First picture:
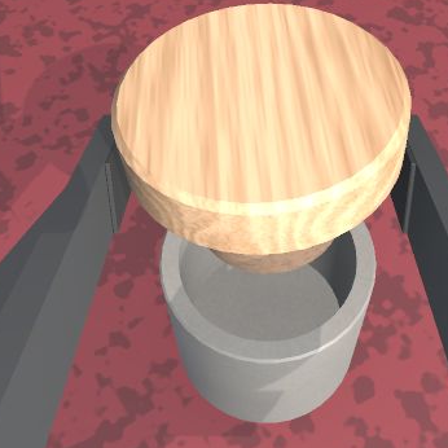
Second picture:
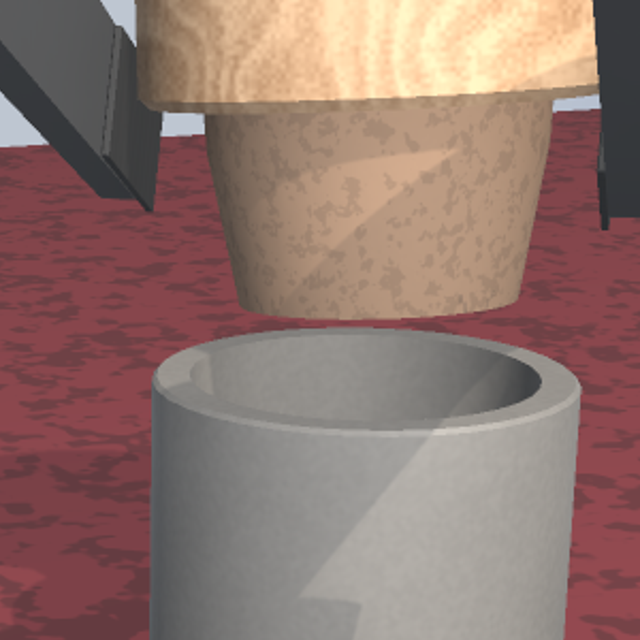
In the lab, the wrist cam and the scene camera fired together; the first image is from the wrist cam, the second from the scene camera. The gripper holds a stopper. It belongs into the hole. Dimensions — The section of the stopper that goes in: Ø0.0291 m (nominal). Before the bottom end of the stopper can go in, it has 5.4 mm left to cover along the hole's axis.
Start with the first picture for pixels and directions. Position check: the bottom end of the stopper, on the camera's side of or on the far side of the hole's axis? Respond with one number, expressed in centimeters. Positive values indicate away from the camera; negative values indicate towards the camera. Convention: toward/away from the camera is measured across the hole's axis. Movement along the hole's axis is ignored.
0.5
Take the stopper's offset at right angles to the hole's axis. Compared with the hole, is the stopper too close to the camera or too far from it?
Too far
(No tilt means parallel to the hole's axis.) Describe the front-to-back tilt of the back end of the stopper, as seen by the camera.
Leaning away from the camera
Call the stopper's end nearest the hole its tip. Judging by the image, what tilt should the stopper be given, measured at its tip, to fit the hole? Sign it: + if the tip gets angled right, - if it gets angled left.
-3°
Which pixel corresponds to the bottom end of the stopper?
[268, 211]
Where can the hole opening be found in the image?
[267, 255]
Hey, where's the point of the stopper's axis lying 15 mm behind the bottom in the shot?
[264, 151]
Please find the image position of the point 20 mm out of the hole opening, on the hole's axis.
[268, 189]
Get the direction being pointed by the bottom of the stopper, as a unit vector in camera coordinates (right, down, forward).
[0.06, 0.67, 0.74]
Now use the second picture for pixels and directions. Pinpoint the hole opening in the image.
[363, 374]
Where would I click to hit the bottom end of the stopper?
[377, 300]
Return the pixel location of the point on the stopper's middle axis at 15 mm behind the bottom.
[376, 126]
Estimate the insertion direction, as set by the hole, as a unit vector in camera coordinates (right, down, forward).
[0.02, 0.94, 0.33]
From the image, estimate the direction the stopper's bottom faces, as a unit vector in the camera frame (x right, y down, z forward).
[0.05, 0.97, 0.23]
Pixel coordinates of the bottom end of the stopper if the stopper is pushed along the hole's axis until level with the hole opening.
[374, 360]
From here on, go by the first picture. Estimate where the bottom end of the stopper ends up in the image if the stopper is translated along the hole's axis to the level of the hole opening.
[268, 227]
